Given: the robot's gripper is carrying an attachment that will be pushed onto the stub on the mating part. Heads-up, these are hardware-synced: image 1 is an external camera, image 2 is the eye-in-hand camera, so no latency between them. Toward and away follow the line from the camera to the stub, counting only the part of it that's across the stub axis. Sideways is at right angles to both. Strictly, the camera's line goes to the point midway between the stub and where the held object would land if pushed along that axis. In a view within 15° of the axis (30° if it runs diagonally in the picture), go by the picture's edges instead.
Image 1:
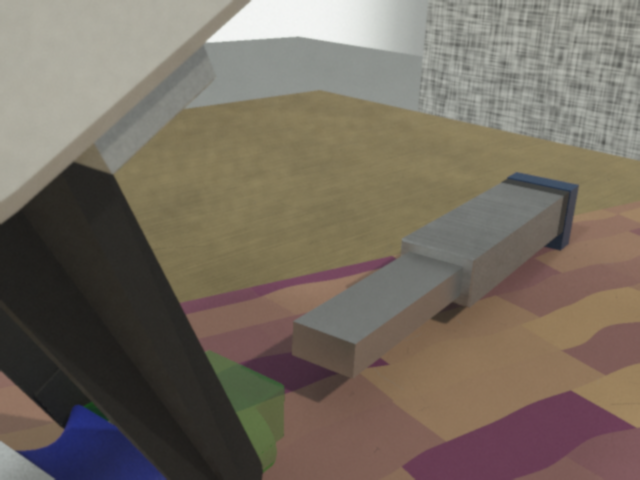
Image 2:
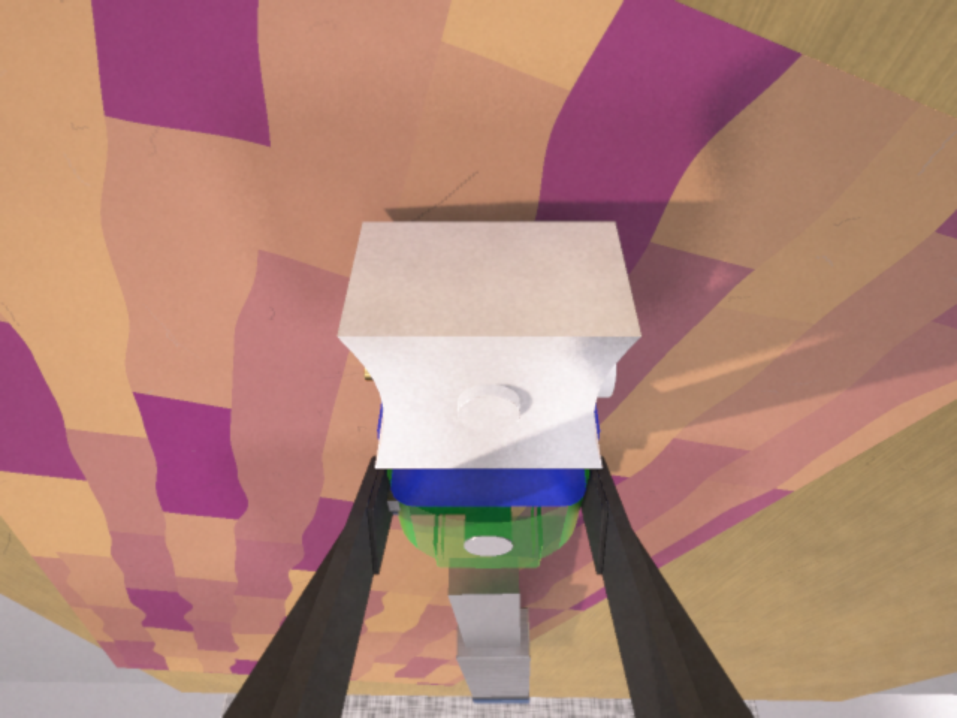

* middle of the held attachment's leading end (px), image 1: (245, 392)
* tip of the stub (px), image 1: (322, 349)
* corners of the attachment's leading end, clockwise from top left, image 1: (207, 348), (285, 384), (284, 438), (209, 399)
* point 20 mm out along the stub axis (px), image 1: (276, 381)
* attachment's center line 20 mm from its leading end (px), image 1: (183, 433)
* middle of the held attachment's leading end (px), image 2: (488, 537)
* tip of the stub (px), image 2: (483, 575)
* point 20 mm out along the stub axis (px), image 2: (479, 550)
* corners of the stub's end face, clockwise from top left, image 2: (449, 558), (518, 556), (519, 593), (447, 595)
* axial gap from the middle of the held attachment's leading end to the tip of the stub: 29 mm
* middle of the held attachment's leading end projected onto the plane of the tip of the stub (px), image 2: (492, 575)
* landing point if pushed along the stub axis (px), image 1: (314, 346)
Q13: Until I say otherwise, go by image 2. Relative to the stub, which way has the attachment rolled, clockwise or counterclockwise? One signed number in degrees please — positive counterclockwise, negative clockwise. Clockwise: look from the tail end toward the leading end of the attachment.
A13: 0
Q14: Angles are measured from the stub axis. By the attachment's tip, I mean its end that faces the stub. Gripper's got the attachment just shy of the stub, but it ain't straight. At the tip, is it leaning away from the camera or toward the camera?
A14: Toward
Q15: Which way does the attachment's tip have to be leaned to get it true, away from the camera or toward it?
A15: Away
